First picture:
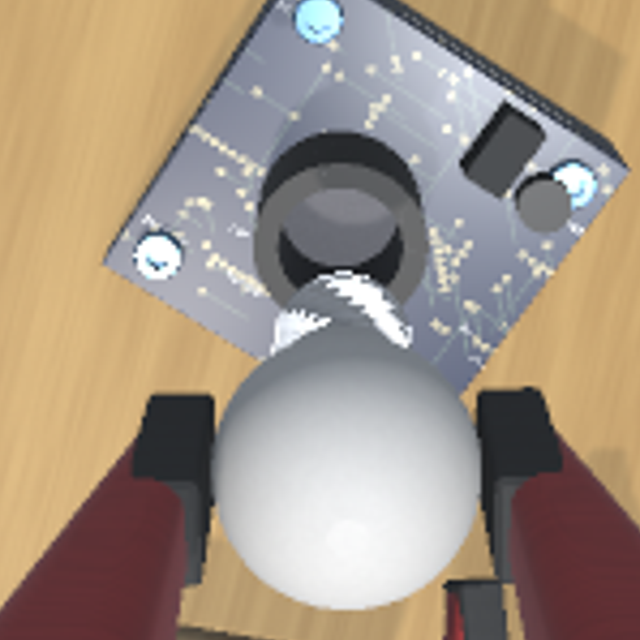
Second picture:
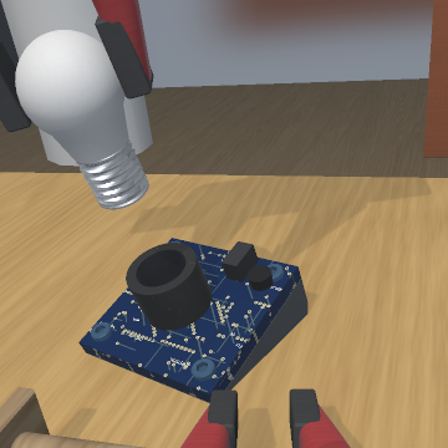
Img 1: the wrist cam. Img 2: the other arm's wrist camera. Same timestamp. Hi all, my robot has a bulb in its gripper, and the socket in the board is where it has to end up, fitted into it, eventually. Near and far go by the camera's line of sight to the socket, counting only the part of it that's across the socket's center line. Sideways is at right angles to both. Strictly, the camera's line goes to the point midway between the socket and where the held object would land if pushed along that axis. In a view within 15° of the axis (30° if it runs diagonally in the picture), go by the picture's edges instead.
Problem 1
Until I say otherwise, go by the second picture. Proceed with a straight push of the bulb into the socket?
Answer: Yes. It's lined up and straight, so slide it straight in.
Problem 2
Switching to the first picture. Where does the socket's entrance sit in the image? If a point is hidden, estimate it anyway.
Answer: [340, 248]
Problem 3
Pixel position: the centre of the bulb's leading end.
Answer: [342, 334]
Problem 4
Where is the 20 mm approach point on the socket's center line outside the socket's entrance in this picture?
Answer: [341, 311]
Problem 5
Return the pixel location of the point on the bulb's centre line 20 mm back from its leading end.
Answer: [345, 422]
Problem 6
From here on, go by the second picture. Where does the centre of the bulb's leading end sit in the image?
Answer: [124, 193]
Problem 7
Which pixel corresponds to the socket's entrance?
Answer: [160, 267]
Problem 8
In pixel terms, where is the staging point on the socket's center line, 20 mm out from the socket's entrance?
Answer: [133, 212]
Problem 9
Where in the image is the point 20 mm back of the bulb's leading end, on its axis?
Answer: [89, 122]
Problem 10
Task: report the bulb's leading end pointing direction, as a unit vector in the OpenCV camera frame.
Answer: [0.25, 0.68, 0.69]
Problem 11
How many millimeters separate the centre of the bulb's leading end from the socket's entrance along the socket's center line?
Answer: 26.1 mm
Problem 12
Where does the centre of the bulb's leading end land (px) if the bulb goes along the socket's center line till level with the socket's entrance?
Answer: [161, 267]
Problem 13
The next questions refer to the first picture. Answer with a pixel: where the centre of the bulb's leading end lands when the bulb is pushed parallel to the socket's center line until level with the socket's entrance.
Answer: [341, 248]
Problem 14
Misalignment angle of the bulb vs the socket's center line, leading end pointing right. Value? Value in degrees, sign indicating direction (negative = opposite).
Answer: 0
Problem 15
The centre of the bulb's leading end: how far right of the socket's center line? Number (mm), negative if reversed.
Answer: 0.1
